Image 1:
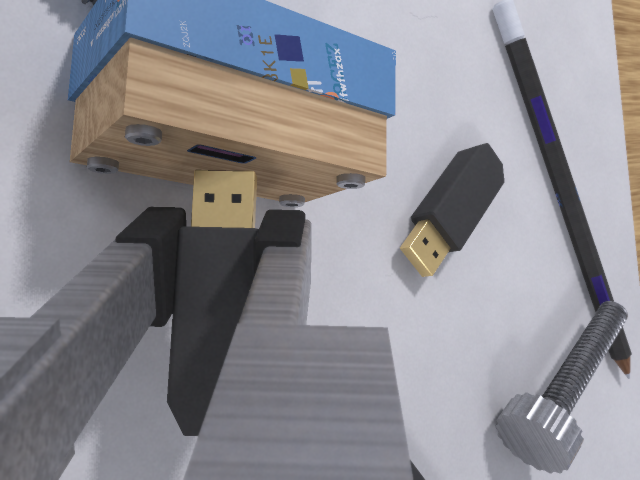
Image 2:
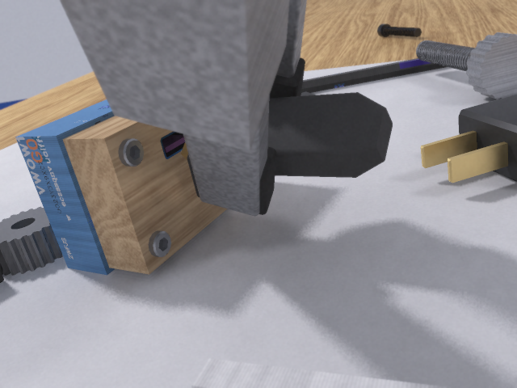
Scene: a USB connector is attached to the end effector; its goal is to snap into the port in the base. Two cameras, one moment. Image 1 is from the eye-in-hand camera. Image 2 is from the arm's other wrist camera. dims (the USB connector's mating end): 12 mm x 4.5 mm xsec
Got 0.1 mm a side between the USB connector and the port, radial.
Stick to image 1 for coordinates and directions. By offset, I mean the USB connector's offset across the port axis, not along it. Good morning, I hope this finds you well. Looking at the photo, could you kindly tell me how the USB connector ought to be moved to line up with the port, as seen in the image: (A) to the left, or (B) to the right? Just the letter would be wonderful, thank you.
A
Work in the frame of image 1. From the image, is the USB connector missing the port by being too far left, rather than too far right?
No
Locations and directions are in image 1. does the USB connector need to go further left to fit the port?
yes
